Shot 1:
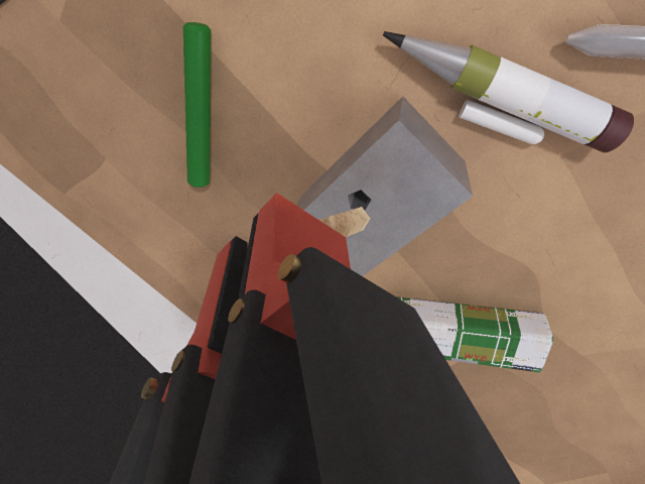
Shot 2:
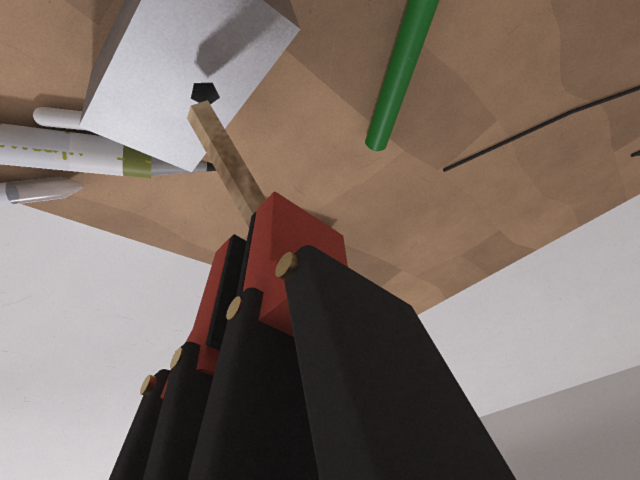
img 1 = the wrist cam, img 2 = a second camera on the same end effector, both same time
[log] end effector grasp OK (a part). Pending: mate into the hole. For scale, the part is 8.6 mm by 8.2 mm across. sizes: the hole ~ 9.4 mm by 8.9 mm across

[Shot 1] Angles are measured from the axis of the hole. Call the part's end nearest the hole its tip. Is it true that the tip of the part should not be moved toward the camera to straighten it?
No
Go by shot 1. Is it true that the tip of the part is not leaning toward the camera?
Yes
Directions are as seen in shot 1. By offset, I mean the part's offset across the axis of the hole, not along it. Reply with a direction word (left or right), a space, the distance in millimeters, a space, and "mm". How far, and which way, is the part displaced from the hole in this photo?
right 1.8 mm
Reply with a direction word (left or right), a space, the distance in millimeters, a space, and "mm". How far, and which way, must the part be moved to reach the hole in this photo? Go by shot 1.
left 1.8 mm
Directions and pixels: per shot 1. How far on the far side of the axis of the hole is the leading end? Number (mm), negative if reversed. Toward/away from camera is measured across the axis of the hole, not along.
1.2
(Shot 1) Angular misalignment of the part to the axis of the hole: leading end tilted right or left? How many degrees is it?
22.4 degrees right
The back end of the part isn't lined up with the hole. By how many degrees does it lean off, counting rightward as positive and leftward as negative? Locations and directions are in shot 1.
-22.4°
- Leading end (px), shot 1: (358, 218)
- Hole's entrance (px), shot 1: (358, 200)
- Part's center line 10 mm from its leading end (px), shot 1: (346, 222)
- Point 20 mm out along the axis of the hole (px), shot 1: (351, 226)
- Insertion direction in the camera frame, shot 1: [0.20, -0.54, 0.82]
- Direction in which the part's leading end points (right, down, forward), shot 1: [0.51, -0.20, 0.84]
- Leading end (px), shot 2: (200, 111)
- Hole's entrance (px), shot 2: (204, 93)
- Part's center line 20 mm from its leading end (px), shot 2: (230, 162)
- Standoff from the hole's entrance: 11.0 mm
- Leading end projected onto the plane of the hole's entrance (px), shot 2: (199, 90)
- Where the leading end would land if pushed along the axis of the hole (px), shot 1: (362, 204)
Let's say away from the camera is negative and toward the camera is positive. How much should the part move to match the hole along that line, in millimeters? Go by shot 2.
-1.3 mm
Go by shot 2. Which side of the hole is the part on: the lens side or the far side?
the lens side
